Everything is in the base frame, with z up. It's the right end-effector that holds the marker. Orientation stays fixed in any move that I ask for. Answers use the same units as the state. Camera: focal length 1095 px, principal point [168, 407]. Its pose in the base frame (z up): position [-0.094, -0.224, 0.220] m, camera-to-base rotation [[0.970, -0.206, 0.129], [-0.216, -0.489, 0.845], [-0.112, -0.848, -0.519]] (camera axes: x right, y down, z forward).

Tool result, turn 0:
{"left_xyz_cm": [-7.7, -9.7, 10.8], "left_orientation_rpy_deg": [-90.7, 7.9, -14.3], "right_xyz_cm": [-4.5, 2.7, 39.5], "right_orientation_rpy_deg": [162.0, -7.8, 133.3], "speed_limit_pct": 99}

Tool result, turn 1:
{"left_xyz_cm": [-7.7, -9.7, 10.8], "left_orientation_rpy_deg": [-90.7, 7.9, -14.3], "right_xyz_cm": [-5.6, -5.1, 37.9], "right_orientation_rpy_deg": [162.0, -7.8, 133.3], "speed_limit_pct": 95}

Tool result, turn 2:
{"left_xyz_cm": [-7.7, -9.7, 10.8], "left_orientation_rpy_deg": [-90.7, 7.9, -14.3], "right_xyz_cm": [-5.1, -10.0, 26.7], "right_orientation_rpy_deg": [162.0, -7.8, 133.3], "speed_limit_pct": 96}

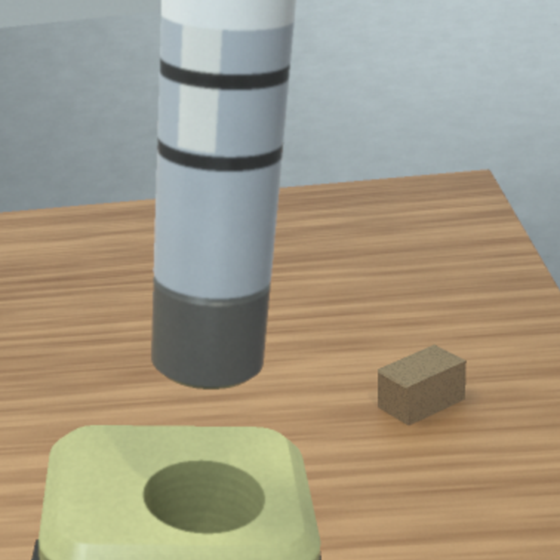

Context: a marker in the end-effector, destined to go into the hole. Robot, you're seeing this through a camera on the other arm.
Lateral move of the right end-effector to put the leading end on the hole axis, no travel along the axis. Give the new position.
[-5.1, -10.3, 26.7]
